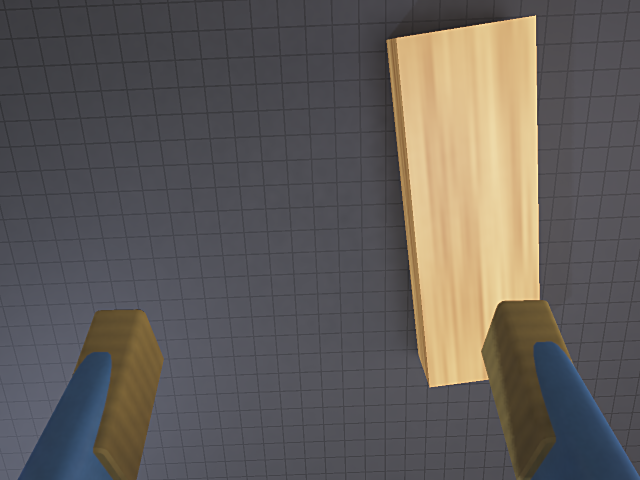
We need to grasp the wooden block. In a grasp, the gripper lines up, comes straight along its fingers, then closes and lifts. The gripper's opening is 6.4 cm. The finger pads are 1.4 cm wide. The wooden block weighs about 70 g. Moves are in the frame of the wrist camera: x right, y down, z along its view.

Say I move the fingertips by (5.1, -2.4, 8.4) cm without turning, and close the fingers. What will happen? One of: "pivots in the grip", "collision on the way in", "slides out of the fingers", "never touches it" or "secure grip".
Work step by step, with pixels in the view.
Open fingertips: (375, 223) and (556, 219)
Their height above the table: 1.3 cm
Way in: clear.
The fingers overlap it by 1.4 cm from their tips.
Width at the pads: 4.3 cm
Once gripped, the pads press on it about 5° from head-on.
Weight: about 70 g
Center of mass: (466, 214)
The pads can hold that.
Answer: secure grip

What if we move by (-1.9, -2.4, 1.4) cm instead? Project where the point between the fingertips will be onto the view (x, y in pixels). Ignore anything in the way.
(233, 211)

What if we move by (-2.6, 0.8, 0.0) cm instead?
(189, 374)

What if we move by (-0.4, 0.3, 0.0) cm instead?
(302, 348)
